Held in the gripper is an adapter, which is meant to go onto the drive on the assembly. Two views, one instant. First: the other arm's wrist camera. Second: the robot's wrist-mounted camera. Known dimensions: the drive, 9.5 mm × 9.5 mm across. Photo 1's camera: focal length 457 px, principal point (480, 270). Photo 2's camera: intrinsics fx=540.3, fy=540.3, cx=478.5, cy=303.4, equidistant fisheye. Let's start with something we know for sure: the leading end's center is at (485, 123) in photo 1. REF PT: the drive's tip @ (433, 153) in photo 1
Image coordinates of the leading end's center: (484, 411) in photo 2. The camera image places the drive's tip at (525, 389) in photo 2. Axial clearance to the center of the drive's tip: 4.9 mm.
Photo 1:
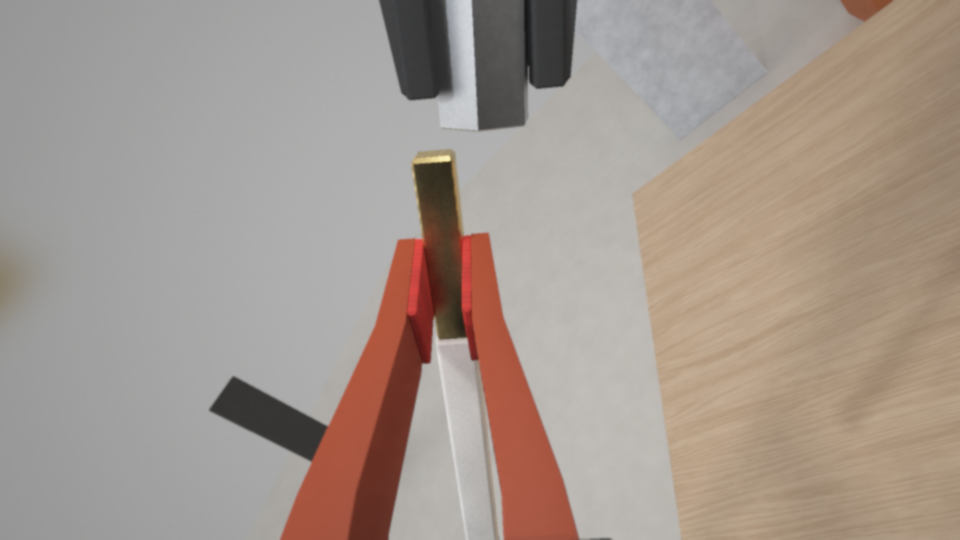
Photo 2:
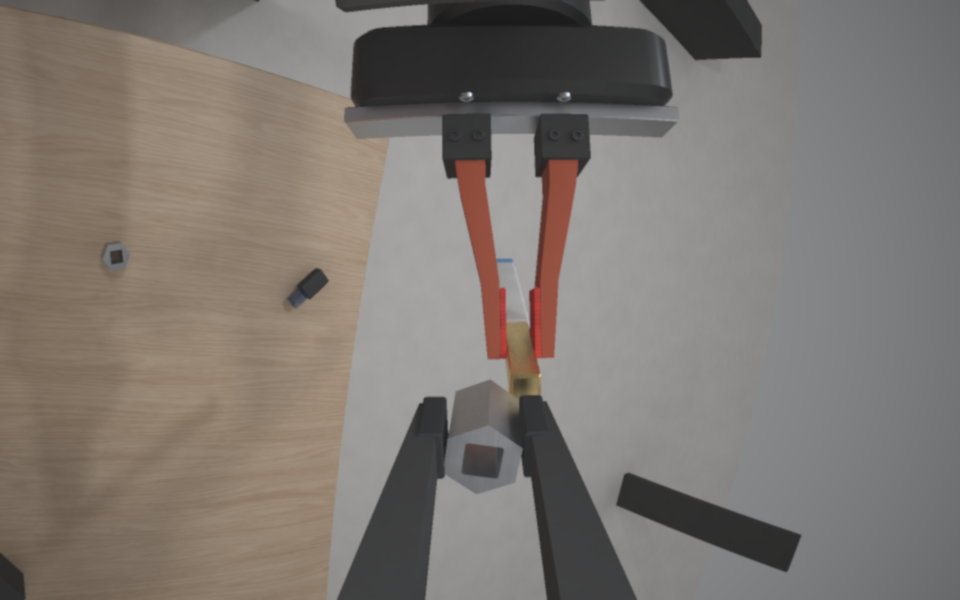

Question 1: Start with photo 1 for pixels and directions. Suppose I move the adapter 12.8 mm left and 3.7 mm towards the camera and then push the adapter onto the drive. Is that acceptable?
No. Tilt the adapter's back end 2° left, pivoting on its leading end. Roll it 9° counterclockwise, as seen from its back end. Then make that move, and guide it straight on.
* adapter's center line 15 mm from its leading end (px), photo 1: (482, 52)
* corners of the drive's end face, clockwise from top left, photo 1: (418, 151), (451, 148), (449, 155), (413, 158)
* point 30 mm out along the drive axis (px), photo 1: (413, 3)
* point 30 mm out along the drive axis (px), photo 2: (534, 442)
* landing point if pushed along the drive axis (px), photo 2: (484, 403)
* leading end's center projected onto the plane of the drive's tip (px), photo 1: (487, 145)
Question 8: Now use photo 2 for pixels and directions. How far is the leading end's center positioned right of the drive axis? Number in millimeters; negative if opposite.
-12.9
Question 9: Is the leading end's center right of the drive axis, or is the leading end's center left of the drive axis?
left
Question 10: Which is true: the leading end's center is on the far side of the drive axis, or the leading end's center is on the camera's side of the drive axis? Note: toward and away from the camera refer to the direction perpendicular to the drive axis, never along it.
far side
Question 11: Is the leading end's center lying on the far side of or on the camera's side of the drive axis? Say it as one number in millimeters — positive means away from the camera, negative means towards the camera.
3.4
